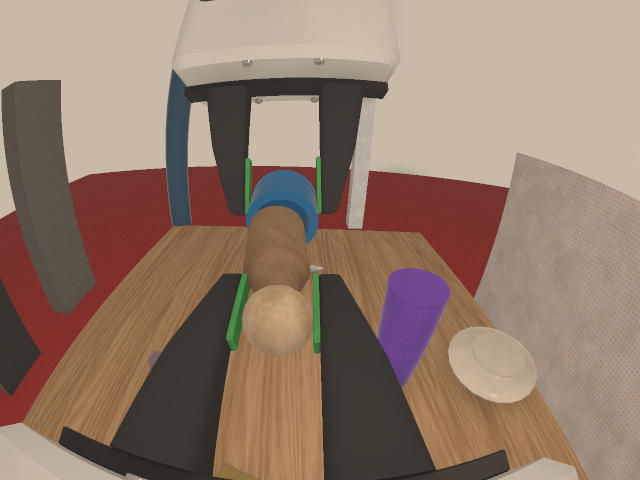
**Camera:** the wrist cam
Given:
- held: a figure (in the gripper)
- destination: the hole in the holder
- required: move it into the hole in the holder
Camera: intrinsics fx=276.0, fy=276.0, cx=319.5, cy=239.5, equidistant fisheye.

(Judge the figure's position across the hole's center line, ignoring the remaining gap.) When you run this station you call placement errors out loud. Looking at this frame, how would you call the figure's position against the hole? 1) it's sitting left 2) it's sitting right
1

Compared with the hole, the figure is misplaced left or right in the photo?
Left

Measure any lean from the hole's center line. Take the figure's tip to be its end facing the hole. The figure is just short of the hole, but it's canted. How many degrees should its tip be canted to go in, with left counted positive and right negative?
-4°

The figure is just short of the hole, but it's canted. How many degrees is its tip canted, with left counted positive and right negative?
+4°

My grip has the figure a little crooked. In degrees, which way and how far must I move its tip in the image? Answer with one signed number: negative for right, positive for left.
-4°
